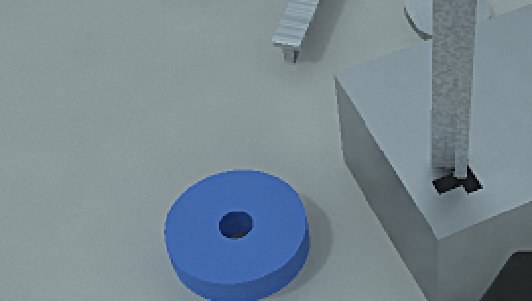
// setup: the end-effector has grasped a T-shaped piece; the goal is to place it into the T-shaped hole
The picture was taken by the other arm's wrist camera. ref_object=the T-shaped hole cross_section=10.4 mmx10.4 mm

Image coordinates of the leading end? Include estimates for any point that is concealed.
[448, 164]

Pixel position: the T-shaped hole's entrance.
[454, 180]

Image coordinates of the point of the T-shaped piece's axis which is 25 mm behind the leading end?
[451, 92]

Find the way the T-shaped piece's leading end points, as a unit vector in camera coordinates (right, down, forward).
[-0.07, 0.62, 0.78]

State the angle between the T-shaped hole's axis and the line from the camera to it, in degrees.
38

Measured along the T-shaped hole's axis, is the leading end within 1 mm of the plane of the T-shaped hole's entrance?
Yes

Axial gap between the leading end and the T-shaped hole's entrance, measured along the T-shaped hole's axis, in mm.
1 mm

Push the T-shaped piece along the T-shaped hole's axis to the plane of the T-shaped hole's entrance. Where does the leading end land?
[448, 166]

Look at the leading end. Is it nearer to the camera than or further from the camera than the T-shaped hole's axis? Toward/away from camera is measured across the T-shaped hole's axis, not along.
Further

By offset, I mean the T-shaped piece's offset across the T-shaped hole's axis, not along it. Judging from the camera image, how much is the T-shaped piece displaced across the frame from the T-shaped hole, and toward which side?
1 mm toward the left

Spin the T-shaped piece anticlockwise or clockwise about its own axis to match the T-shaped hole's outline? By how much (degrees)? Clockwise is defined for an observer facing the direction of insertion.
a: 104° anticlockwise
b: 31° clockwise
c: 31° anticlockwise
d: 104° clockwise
c

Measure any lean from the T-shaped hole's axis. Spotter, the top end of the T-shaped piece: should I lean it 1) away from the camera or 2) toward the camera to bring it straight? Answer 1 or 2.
2

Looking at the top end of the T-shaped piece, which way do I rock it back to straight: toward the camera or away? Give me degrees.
Toward the camera, 3°
